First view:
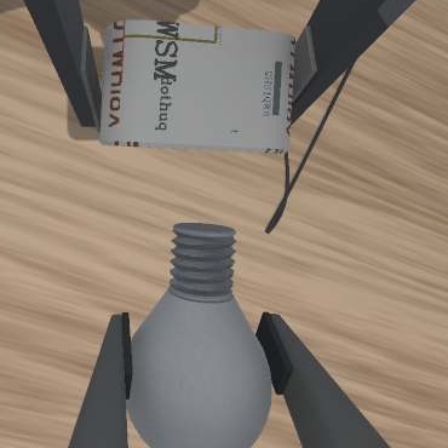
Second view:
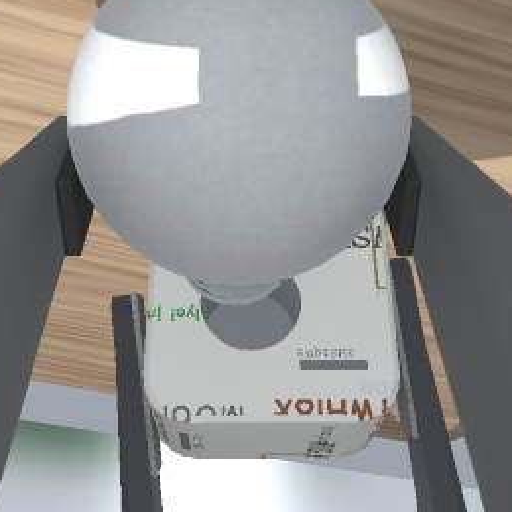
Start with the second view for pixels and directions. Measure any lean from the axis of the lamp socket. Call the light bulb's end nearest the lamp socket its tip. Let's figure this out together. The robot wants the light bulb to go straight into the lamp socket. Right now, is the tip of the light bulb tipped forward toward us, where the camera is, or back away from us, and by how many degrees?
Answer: Back away from us, 2 degrees.

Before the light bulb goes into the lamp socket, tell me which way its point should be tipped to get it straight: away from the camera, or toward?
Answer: Toward

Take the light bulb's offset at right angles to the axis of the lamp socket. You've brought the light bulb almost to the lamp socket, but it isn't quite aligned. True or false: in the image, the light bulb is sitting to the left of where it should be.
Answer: True

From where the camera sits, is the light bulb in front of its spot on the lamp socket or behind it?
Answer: in front

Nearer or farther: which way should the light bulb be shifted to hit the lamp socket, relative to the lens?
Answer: Farther
